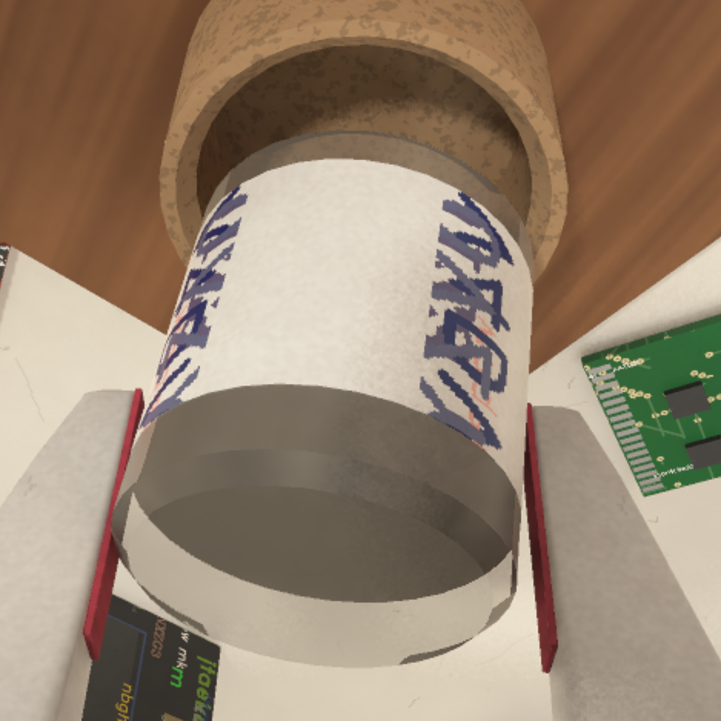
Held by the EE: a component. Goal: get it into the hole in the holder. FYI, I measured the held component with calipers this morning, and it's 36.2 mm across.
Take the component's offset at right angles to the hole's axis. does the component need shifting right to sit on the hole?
no
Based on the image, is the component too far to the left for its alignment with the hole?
No
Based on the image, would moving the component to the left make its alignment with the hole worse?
No
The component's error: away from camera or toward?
Away from the camera.
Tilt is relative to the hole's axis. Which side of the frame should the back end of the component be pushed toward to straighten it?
Right
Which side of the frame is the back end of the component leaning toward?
Left
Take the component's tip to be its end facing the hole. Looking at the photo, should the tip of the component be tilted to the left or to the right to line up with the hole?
To the left.
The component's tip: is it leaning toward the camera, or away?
toward
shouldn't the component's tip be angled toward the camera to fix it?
no
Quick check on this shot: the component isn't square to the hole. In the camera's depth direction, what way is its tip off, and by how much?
Toward the camera, 6°
